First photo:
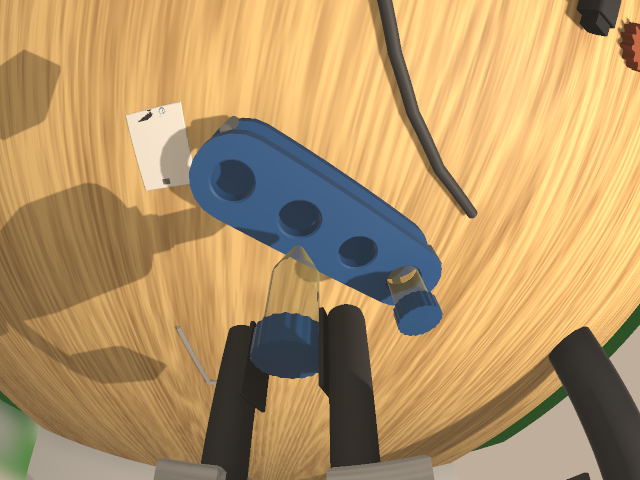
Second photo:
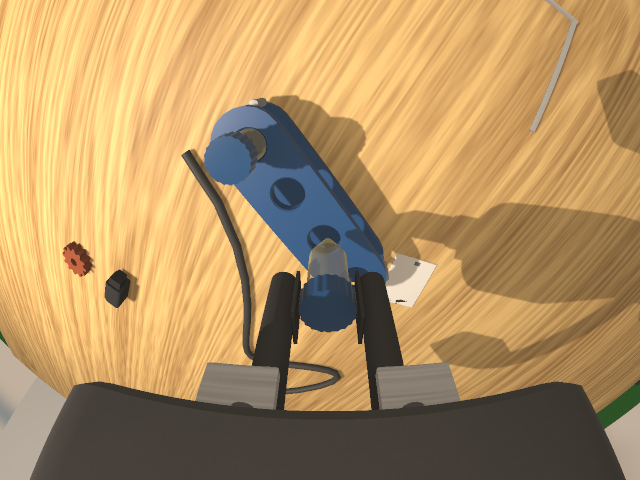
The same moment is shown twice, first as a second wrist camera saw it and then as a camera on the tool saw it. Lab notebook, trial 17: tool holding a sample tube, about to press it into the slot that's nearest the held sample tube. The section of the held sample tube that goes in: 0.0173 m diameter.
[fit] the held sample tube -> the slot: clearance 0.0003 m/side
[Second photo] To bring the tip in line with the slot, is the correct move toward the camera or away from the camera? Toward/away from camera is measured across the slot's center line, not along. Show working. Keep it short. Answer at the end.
The second photo: tip at (327, 241), slot at (324, 240)
The first photo: tip at (298, 249), slot at (299, 220)
Let g be the gap along the axis, d the offset away from the second photo's camera, and s the offset to the right in the second photo
s ≈ 1.9 mm
In the second photo it looks 0.4 mm out along the axis: 0.51 g + 0.86 d - 0.01 s = 0.4
In the first photo it looks 11.8 mm out along the axis: 0.51 g - 0.84 d + 0.16 s = 11.8
Solving: g = 11.8 mm, d = -6.5 mm
So: away
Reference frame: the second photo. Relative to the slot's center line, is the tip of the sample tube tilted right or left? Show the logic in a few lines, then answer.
Tip at (327, 241)
50 mm back along its center line: (327, 311)
If it were straight, that would be at (316, 311)
The difference has a component of 11.3 px right
At about 2.74 px/mm, that's 11.3 / 2.74 = 4.1 mm
Its tail end leans asin(4.1 / 50) = 5° that way, so its tip points left
So: left
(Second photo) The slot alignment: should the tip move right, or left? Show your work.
Tip at (327, 241), slot at (324, 240)
Gap along the axis ≈ 11.8 mm
Pushed straight in, it lands at (329, 230)
Its miss has a component of 3.6 px right
Scale that way ≈ 1.85 px/mm
Offset = 3.6 / 1.85 = 1.9 mm
So: left
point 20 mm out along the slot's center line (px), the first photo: (300, 248)
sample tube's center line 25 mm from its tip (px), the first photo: (293, 295)
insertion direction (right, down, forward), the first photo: [-0.09, -0.58, 0.81]
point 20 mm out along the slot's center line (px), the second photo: (320, 260)
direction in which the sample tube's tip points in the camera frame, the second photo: [0.00, -0.52, 0.86]
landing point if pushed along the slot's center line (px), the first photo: (298, 233)
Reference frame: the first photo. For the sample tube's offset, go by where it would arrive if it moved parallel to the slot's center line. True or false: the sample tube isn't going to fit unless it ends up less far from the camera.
True
